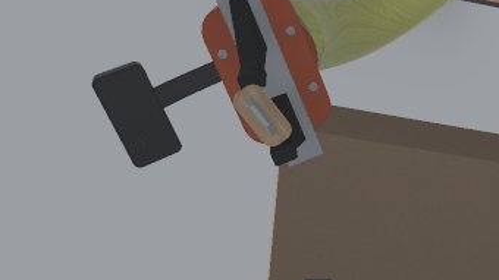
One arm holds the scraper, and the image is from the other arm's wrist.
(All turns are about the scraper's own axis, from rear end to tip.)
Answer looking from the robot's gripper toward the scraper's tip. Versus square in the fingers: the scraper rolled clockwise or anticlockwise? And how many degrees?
14° clockwise

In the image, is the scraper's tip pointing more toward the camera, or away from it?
toward
